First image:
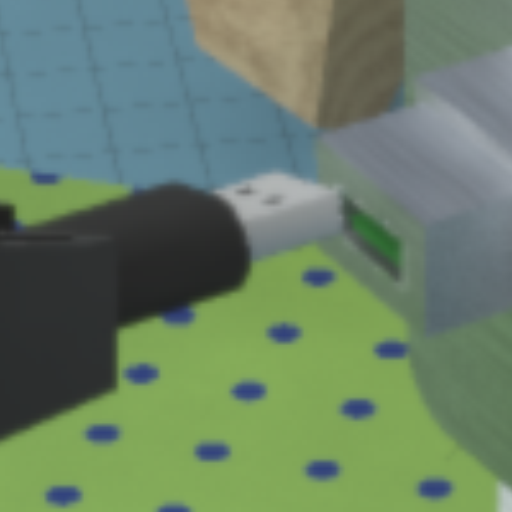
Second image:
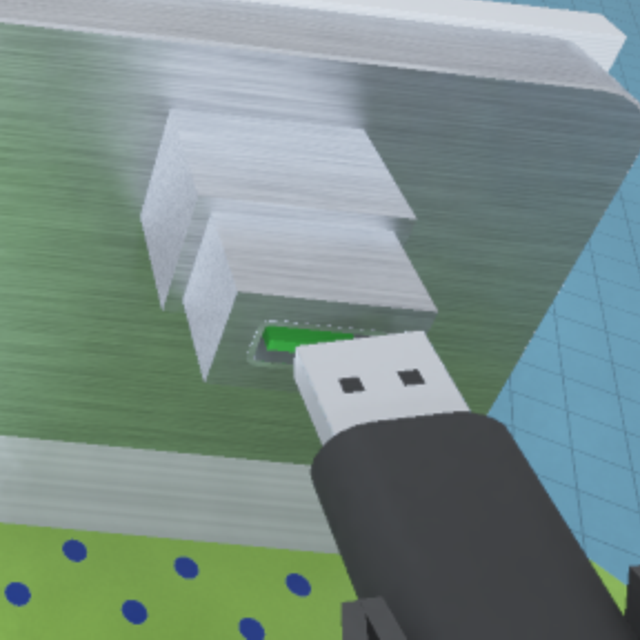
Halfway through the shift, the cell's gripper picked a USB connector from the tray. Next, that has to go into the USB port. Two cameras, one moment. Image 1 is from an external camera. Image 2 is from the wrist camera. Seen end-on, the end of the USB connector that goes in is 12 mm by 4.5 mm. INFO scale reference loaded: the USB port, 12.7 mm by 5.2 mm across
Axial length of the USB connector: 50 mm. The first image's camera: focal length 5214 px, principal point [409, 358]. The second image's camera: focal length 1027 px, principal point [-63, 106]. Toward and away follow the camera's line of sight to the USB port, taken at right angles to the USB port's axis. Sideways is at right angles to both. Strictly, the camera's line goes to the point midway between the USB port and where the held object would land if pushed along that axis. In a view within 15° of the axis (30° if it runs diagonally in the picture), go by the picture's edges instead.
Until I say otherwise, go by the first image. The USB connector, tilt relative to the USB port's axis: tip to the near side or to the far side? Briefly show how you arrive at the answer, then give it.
If it were straight, the USB connector would be seen about 64° from end-on
It's seen about 62° from end-on
Its tail end leans 64 - 62 = 2° to the near side, so its tip points to the far side
So: far side
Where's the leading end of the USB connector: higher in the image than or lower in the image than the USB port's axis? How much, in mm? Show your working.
Tip at [310, 201], USB port at [369, 236]
Gap along the axis ≈ 6.8 mm
Pushed straight in, it lands at [368, 183]
Its miss has a component of 51.1 px toward the top of the picture
Scale that way ≈ 9.92 px/mm
Offset = 51.1 / 9.92 = 5.2 mm
So: higher, 5.2 mm
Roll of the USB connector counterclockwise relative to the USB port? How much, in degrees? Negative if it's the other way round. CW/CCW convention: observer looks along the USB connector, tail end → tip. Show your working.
Across its tip, its midline runs from [307, 180] to [314, 223]
Matched to the USB port, that would run from [311, 182] to [310, 221]
So it's rolled about 16° counterclockwise
So: 16
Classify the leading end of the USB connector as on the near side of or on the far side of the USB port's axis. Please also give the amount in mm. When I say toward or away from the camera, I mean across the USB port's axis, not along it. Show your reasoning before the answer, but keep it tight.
The first image: tip at [310, 201], USB port at [369, 236]
The second image: tip at [357, 353], USB port at [317, 348]
Let g be the gap along the axis, d the offset away from the first image's camera, and s the offset downward in the first image
s ≈ -5.2 mm
In the first image it looks 4.5 mm out along the axis: 0.9 g + 0.44 d = 4.5
In the second image it looks 3.2 mm across the axis (right is positive): -1.0 d + 0.04 s = 3.2
Solving: g = 6.7 mm, d = -3.4 mm
So: near side, 3.4 mm
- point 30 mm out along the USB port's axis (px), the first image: [110, 321]
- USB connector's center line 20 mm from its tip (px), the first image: [139, 256]
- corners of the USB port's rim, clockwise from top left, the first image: [336, 187], [402, 242], [403, 286], [337, 231]
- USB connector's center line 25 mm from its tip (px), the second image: [477, 593]
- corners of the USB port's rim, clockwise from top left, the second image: [265, 324], [385, 336], [368, 372], [251, 360]
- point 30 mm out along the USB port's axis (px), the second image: [426, 622]
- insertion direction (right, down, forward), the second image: [0.02, -0.53, 0.85]
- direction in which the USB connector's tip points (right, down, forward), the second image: [-0.01, -0.51, 0.86]
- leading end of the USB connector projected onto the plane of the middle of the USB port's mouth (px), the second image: [335, 304]
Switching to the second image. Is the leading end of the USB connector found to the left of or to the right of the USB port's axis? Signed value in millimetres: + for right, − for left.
3.3
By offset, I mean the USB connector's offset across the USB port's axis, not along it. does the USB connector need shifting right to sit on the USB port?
no
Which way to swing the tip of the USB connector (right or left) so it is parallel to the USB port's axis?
right
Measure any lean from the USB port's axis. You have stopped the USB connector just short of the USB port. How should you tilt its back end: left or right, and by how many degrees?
Left, 2°
